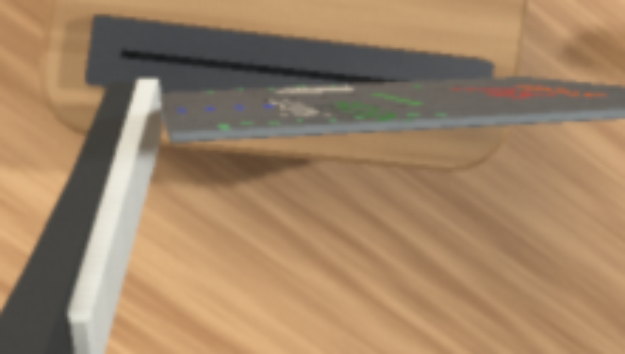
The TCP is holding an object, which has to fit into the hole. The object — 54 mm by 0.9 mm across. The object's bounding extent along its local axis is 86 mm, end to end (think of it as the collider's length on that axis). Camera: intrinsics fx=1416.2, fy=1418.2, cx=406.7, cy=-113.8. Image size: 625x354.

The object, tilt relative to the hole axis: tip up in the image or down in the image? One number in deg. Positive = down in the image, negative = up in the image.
6
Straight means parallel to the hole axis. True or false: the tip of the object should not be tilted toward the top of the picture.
False
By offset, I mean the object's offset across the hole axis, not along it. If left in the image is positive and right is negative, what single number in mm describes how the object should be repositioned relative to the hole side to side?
+4 mm
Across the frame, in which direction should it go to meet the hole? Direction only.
left
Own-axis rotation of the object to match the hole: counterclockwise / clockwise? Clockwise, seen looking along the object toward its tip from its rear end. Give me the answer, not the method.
Clockwise
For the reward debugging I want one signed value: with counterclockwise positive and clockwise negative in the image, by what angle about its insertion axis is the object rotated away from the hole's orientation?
9°
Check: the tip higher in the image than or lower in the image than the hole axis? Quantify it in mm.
0 mm
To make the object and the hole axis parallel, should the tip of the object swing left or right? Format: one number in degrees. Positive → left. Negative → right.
3
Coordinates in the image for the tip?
[344, 87]
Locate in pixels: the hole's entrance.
[296, 73]
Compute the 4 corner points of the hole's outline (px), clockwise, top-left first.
[128, 50], [457, 86], [456, 94], [127, 58]
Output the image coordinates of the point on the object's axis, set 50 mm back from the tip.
[409, 102]
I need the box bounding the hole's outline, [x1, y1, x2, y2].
[127, 50, 457, 94]
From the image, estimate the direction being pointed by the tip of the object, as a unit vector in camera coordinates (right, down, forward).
[-0.19, 0.10, 0.98]
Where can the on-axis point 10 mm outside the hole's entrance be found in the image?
[307, 81]
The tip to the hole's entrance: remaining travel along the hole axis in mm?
Can't tell exactly when looking along the axis: about 2 to 26 mm. A look from the side would settle it.
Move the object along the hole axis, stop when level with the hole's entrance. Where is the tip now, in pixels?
[324, 73]
